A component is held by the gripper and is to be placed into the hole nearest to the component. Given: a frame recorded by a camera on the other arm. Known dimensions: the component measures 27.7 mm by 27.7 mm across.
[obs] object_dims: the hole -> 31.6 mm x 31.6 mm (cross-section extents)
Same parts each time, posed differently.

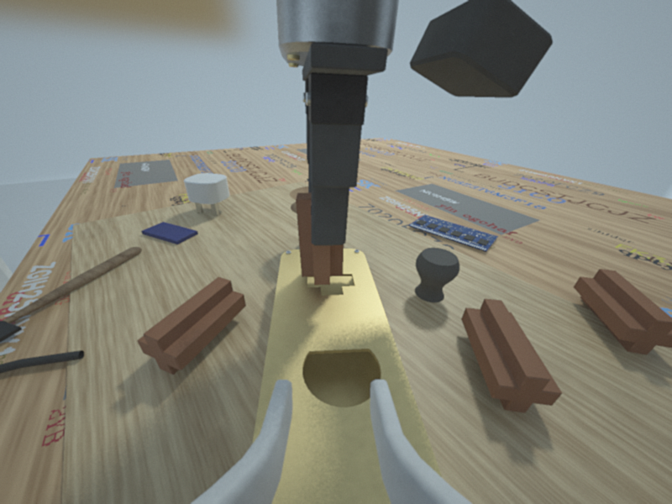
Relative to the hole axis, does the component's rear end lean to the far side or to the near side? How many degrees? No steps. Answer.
Near side, 2°
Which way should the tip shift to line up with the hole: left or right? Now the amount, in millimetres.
Right, 6 mm
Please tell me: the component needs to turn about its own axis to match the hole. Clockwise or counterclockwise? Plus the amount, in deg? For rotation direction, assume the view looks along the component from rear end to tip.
Counterclockwise, 3°
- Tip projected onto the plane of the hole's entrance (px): (322, 276)

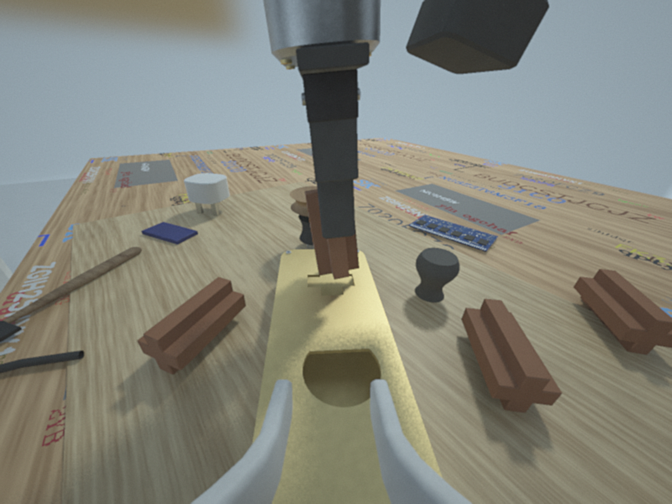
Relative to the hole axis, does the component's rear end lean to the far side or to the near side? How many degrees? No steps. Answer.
Far side, 6°
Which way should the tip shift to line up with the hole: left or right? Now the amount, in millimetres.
Left, 5 mm
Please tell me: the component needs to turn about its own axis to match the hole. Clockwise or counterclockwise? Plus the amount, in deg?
Clockwise, 5°
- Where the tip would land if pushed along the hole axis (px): (337, 275)

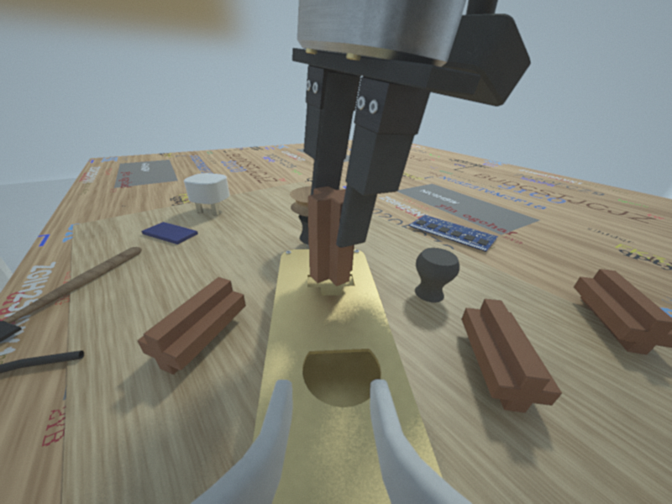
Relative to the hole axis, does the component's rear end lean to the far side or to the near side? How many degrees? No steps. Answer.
0°
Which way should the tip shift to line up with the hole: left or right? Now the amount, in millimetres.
0 mm
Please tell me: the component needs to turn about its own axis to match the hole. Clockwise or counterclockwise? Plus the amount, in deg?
Clockwise, 28°
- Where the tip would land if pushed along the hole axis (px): (331, 279)

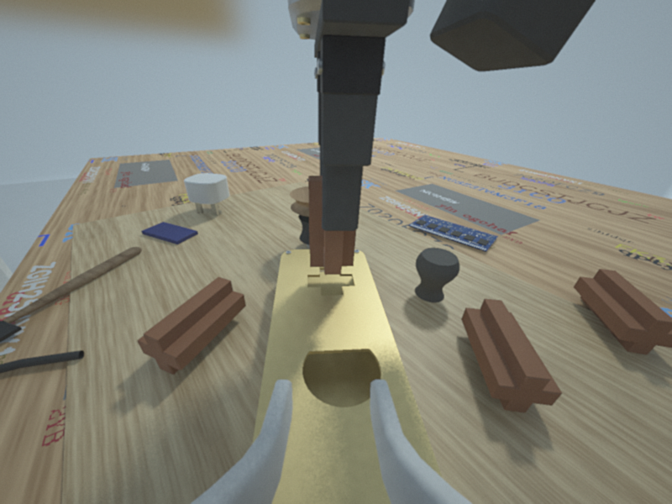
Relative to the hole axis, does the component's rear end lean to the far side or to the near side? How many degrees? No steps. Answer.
0°
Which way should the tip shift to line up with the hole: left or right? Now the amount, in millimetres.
0 mm
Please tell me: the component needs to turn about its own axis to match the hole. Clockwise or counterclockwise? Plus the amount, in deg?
0°
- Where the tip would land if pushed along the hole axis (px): (330, 280)

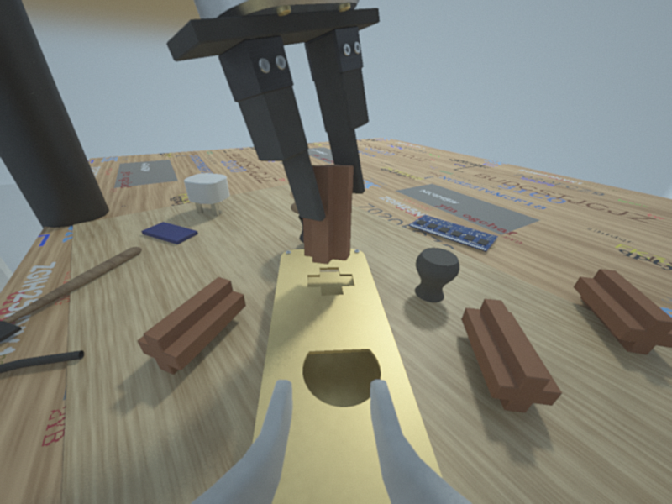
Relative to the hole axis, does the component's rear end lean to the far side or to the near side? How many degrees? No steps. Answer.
Far side, 11°
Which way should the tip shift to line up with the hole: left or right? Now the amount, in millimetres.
Right, 3 mm
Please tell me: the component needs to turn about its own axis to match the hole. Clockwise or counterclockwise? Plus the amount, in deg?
Counterclockwise, 22°
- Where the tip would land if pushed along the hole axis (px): (326, 280)

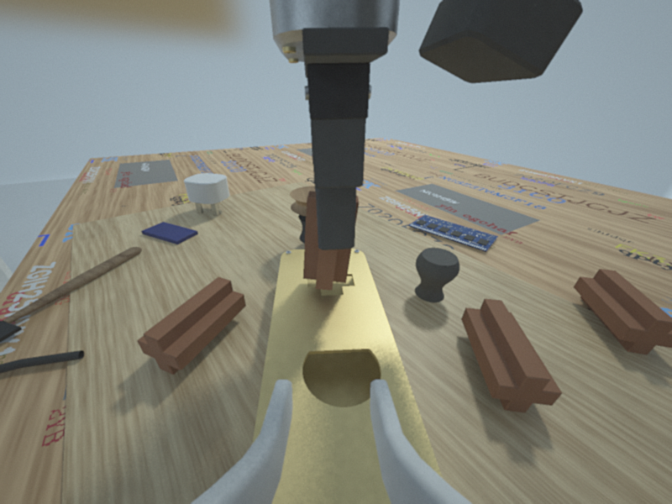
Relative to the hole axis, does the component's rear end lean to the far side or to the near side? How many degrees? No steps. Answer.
Near side, 2°
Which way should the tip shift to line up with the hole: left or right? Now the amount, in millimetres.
Right, 4 mm
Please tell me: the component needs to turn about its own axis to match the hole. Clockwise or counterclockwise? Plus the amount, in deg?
Counterclockwise, 6°
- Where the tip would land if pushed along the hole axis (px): (324, 283)

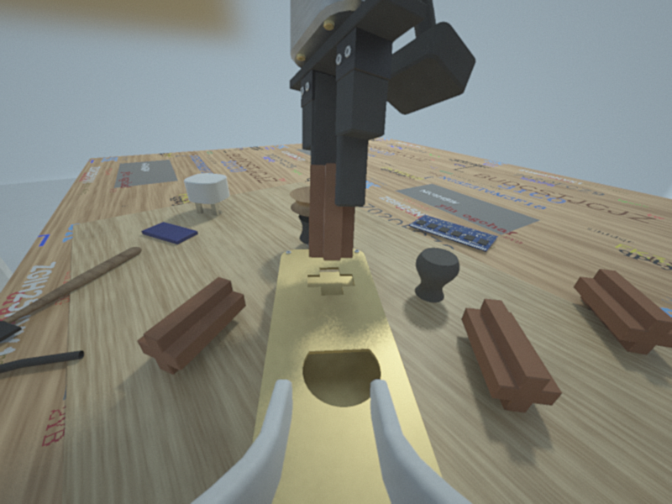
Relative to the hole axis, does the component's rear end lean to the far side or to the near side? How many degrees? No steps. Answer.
Far side, 21°
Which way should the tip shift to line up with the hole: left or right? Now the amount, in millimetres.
Right, 1 mm
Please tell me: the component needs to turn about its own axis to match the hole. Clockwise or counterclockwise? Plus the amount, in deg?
0°
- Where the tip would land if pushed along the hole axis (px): (329, 280)

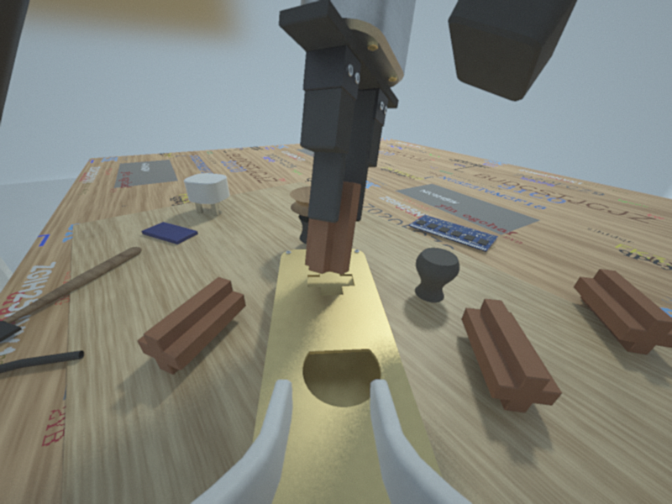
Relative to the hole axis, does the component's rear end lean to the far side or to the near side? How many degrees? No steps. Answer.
Far side, 19°
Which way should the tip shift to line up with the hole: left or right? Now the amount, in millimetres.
Right, 3 mm
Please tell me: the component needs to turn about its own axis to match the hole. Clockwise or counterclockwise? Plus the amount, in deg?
Counterclockwise, 35°
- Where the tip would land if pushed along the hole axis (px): (326, 282)
